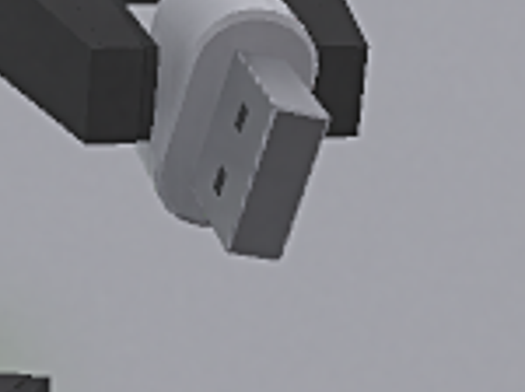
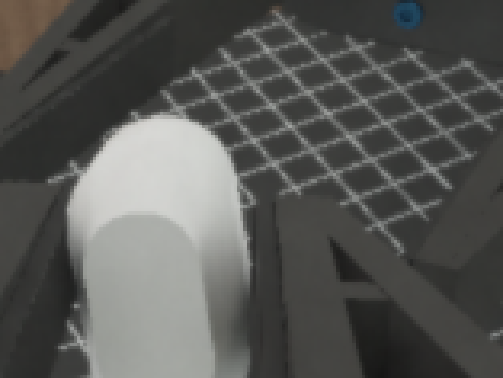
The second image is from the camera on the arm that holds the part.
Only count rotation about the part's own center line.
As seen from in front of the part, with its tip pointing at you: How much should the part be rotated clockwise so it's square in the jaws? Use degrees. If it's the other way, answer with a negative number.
-12
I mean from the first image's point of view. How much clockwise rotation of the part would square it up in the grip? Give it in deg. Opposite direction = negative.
-12
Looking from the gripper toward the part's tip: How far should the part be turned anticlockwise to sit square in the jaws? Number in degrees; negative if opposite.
-12
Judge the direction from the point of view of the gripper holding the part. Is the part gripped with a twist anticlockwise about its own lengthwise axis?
Yes
